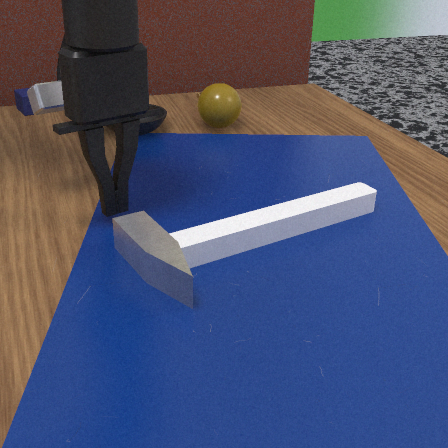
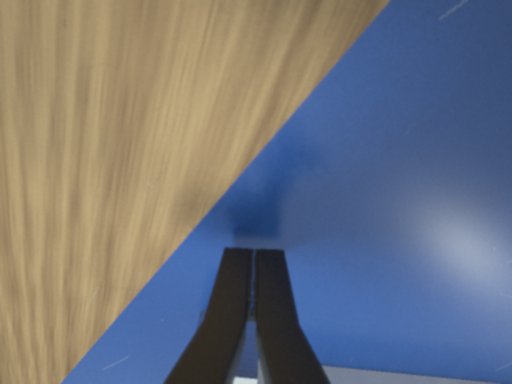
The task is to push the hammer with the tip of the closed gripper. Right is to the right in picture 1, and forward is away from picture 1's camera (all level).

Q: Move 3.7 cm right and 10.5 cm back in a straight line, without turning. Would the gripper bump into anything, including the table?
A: Yes
